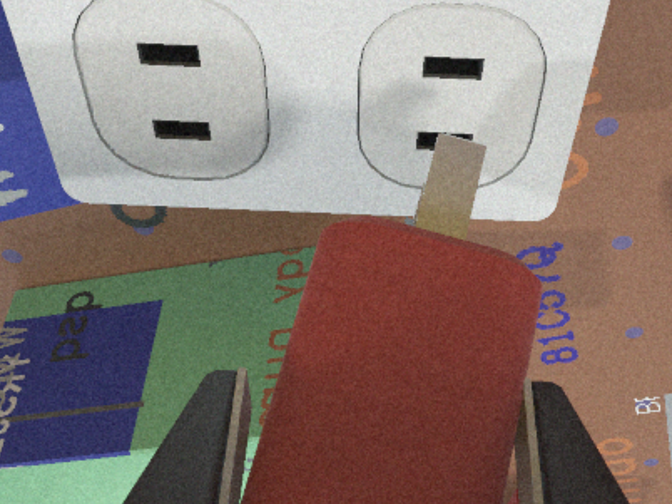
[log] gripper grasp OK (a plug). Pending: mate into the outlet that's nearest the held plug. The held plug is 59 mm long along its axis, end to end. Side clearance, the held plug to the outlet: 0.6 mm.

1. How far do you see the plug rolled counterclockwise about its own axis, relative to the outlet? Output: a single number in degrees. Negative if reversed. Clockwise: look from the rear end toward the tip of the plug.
-7
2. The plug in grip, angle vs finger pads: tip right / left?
right
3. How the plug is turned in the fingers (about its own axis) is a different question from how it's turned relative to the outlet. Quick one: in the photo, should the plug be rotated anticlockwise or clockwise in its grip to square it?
It should be rotated anticlockwise in its grip.
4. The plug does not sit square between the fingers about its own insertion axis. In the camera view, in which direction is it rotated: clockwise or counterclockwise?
Clockwise
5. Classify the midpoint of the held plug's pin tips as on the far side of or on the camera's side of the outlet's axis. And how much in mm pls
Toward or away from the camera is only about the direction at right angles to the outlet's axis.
0.6 mm to the far side
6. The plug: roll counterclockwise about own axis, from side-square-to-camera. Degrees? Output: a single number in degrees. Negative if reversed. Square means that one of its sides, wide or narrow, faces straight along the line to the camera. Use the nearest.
-3
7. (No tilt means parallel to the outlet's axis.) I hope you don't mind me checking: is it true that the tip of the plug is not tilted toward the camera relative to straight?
No
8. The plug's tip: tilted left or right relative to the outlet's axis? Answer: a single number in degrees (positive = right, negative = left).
14
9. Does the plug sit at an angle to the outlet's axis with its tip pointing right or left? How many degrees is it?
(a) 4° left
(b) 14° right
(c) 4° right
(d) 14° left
b
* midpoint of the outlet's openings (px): [448, 106]
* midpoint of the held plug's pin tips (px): [453, 165]
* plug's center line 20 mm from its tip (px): [420, 299]
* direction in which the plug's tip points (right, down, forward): [0.23, -0.91, 0.36]
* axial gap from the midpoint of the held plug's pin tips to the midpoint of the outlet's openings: 11.8 mm
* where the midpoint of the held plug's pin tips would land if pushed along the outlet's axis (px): [450, 110]
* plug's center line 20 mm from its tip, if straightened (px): [458, 277]
